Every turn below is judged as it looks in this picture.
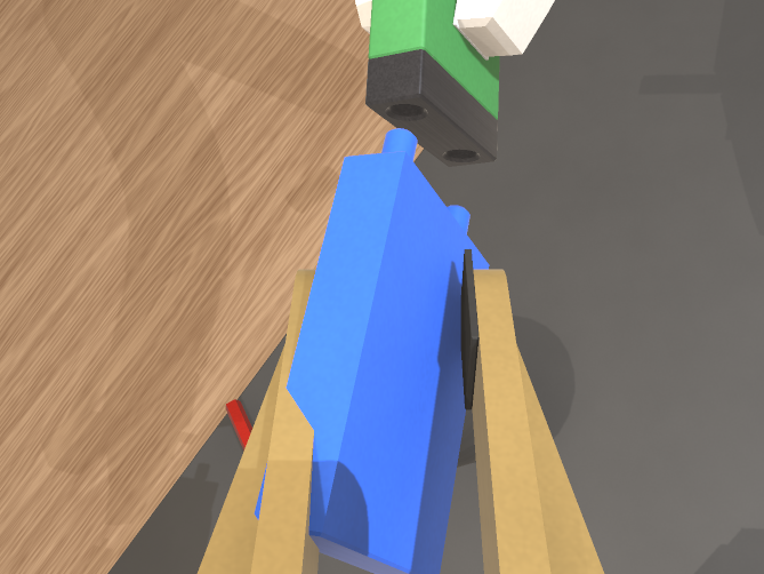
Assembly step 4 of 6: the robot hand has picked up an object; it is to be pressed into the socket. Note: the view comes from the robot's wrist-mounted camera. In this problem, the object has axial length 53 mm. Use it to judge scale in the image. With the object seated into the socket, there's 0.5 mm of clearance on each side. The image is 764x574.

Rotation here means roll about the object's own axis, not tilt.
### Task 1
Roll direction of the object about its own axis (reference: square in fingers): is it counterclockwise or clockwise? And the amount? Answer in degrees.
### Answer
25° counterclockwise

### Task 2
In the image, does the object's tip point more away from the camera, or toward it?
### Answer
Away
